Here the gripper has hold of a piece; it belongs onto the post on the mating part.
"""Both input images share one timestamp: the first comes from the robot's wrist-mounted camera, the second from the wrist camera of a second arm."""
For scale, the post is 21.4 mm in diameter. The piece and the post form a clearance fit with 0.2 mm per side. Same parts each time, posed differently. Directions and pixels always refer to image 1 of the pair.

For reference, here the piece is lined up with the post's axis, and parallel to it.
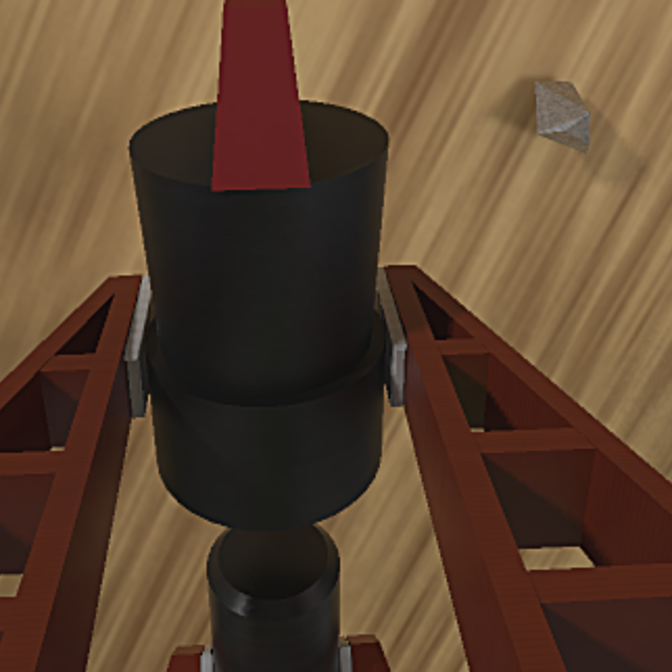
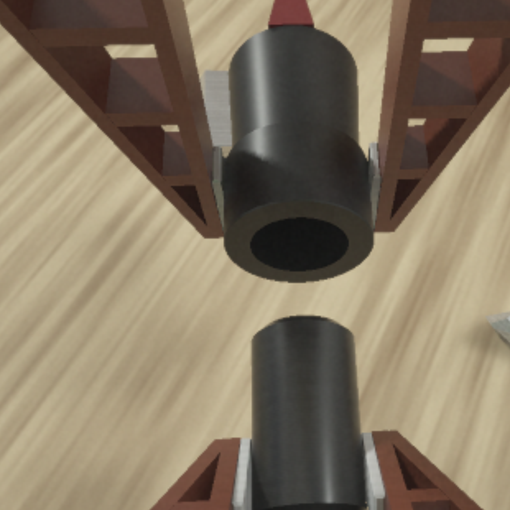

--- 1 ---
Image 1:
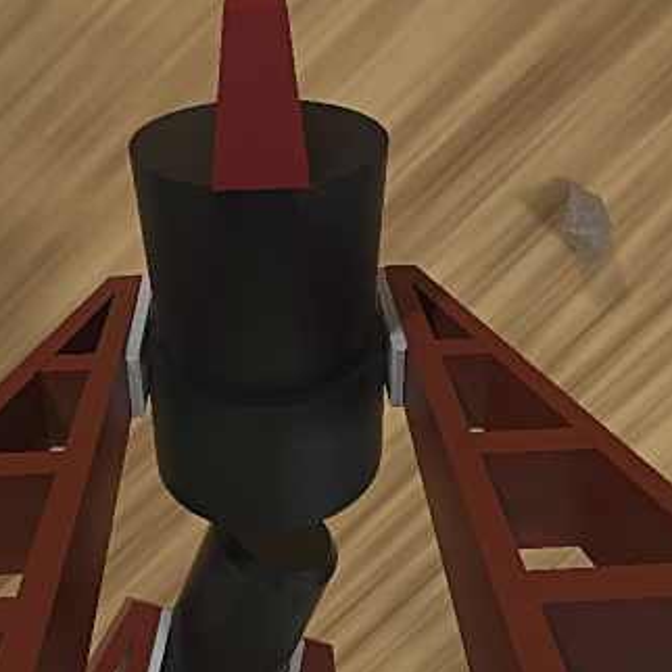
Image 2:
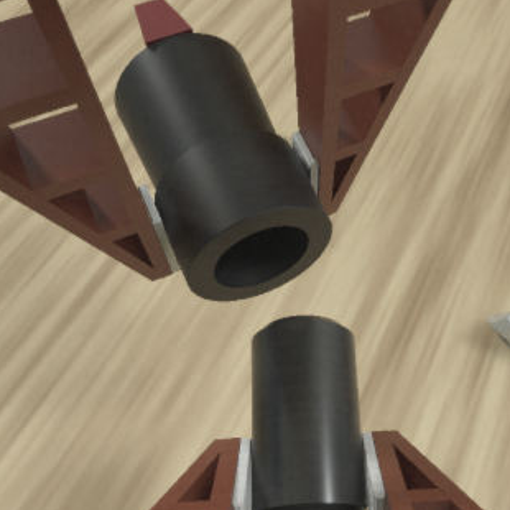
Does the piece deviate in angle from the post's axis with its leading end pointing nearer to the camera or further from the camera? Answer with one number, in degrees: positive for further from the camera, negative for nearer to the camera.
10
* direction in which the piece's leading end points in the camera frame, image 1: [0.02, 0.92, 0.39]
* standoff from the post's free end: 16.5 mm

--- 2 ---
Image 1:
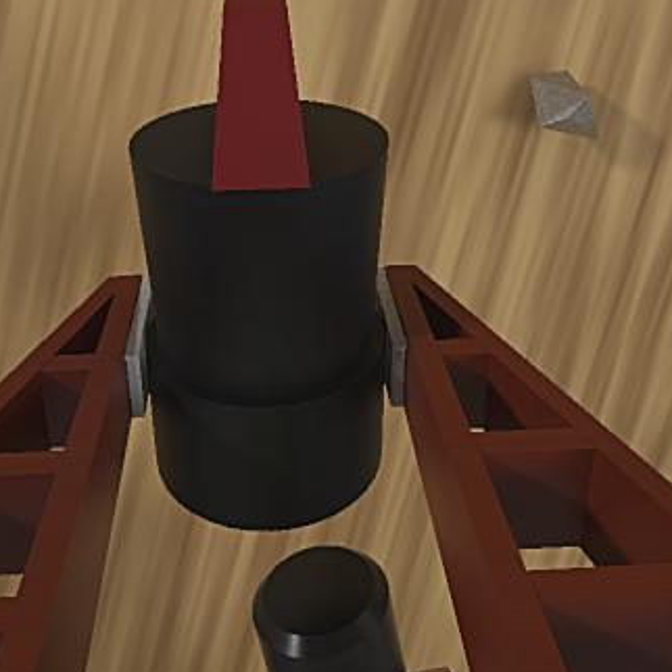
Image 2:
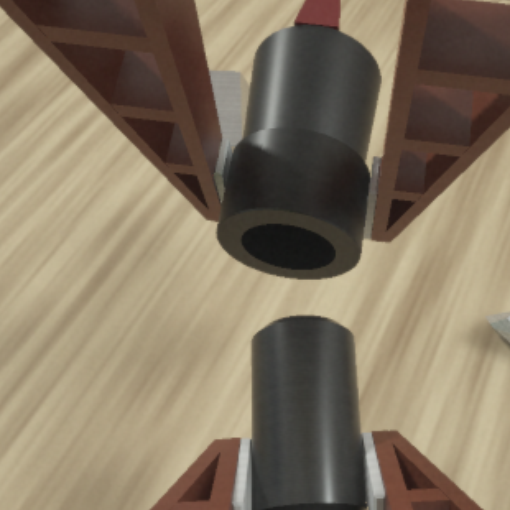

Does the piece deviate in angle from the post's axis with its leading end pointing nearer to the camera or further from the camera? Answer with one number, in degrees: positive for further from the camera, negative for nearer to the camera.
6
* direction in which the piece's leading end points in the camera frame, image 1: [0.02, 0.92, 0.39]
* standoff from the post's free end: 23.5 mm
